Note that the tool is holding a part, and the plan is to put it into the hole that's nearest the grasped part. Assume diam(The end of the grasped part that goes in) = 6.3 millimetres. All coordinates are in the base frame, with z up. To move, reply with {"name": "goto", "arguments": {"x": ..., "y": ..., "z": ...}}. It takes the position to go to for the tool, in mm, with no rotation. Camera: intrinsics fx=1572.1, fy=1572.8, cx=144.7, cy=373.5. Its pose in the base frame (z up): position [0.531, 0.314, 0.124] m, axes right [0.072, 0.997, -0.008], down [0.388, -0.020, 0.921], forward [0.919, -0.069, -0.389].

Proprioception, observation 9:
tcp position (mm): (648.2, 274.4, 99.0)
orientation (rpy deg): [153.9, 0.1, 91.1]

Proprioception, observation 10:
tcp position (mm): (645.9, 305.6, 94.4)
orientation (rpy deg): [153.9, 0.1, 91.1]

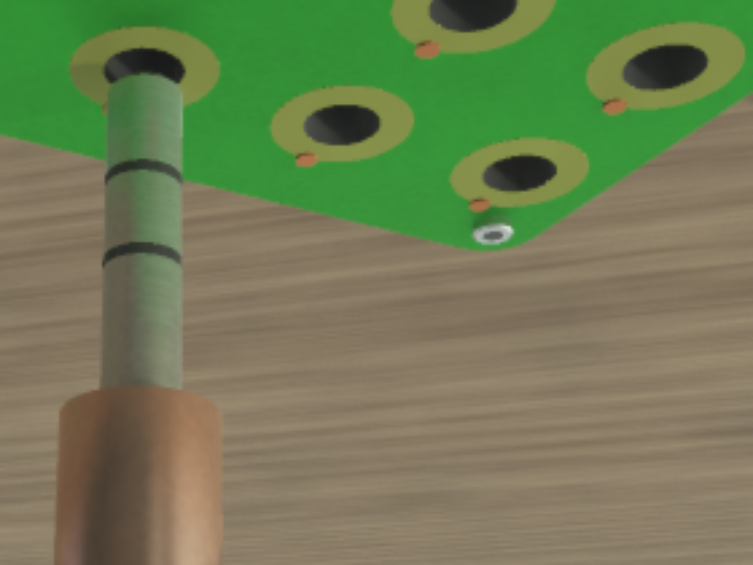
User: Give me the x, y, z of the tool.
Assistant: (645.9, 305.6, 94.4)
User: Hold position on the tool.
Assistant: {"name": "goto", "arguments": {"x": 645.9, "y": 305.6, "z": 94.4}}
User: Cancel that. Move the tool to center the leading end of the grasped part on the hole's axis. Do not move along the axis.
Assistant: {"name": "goto", "arguments": {"x": 645.7, "y": 305.5, "z": 94.4}}
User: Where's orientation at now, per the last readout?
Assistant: [153.9, 0.1, 91.1]
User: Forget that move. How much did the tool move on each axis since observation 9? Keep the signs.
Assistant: (-2.3, 31.2, -4.6)
